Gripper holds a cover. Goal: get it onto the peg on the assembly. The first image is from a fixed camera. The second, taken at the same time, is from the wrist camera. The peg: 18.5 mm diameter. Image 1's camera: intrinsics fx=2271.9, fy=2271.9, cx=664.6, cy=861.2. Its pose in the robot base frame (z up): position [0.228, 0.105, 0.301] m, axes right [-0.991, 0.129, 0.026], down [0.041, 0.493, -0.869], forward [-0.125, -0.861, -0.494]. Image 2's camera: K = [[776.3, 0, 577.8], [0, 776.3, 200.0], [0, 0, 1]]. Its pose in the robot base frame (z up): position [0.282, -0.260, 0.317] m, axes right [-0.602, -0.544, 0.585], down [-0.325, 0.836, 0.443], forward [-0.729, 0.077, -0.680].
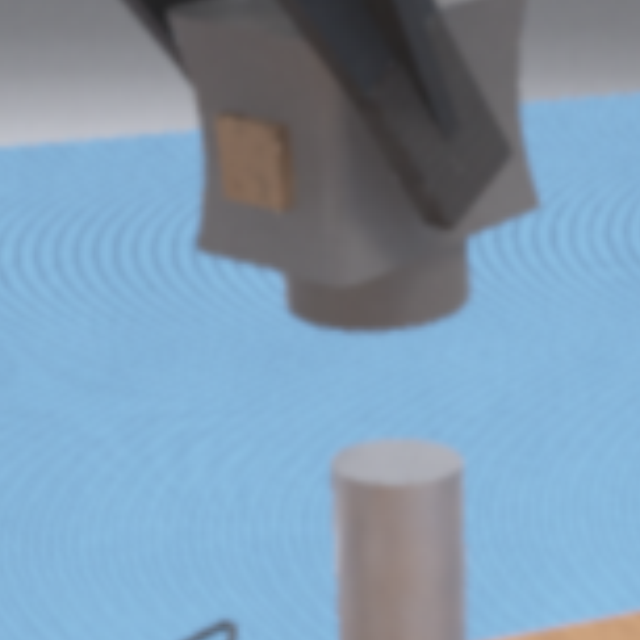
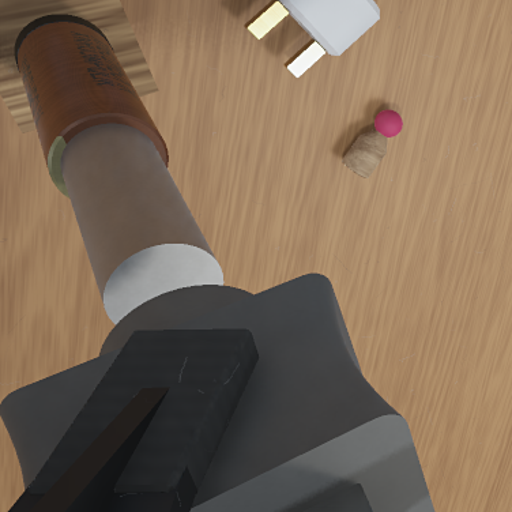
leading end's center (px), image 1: [378, 300]
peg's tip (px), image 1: [397, 461]
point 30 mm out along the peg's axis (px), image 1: [389, 244]
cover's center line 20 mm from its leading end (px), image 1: [366, 151]
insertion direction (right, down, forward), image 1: [-0.03, 0.87, 0.49]
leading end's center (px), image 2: [194, 353]
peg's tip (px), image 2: [166, 291]
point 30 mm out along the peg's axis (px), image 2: [212, 399]
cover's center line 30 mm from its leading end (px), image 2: [237, 504]
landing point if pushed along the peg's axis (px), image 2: [162, 278]
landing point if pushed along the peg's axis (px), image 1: [384, 456]
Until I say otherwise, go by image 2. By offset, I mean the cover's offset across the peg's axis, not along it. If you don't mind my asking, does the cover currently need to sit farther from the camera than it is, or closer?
farther
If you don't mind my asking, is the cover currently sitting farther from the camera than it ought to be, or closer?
closer
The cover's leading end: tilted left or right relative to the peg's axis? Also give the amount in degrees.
right, 4°
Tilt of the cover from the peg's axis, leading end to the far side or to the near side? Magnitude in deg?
near side, 1°
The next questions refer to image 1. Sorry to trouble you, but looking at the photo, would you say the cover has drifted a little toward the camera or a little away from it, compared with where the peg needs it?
away
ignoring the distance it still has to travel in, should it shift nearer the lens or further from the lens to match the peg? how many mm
nearer the lens, 2 mm
